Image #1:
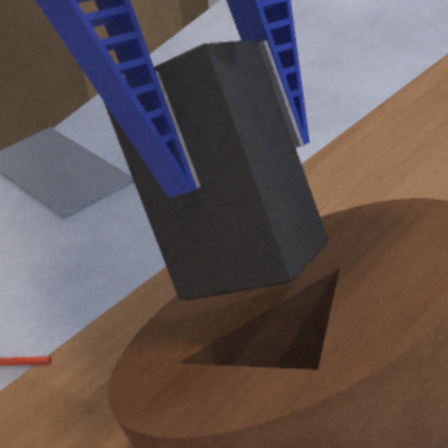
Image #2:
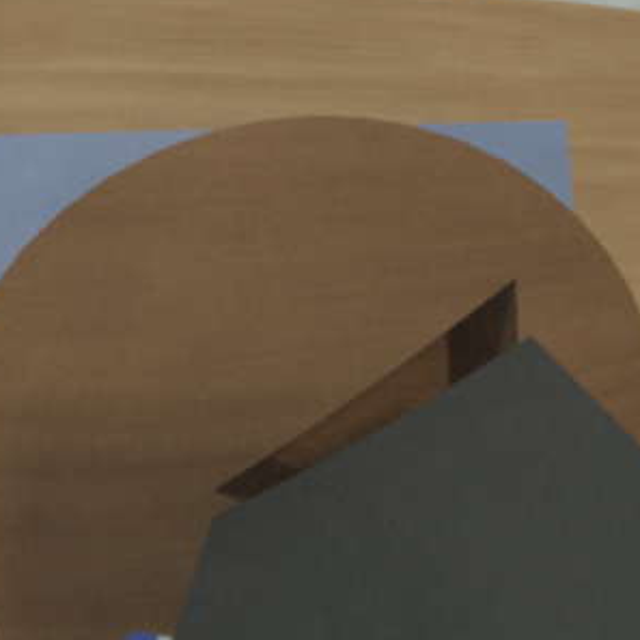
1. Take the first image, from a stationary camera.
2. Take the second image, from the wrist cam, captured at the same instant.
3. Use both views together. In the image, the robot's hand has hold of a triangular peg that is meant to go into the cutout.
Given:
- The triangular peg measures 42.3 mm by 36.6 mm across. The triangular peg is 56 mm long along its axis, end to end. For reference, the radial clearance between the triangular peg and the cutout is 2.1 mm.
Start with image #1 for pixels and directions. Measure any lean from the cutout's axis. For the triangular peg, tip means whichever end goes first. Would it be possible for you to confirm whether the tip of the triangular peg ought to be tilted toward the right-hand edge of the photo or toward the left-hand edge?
It ought to be tilted toward the right-hand edge.
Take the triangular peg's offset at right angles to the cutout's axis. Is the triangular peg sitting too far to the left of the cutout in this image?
No
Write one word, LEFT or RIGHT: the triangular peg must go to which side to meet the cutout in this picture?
LEFT
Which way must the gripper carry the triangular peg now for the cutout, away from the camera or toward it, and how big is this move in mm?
Toward the camera, 3.4 mm.
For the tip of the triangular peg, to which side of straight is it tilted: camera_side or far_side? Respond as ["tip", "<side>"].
["tip", "camera_side"]
